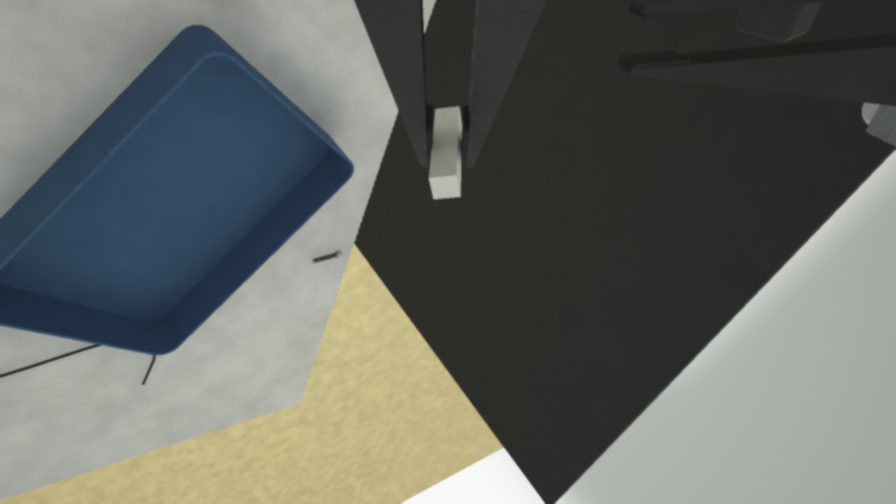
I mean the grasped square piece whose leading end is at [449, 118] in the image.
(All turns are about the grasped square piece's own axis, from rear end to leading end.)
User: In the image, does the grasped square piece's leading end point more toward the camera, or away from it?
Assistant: Away

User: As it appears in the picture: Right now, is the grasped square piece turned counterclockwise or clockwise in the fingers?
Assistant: Counterclockwise

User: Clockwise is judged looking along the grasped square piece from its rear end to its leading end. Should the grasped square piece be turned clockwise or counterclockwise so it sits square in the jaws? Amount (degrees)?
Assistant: Clockwise, 9°

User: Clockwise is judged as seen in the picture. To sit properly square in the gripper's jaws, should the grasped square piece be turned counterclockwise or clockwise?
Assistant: Clockwise
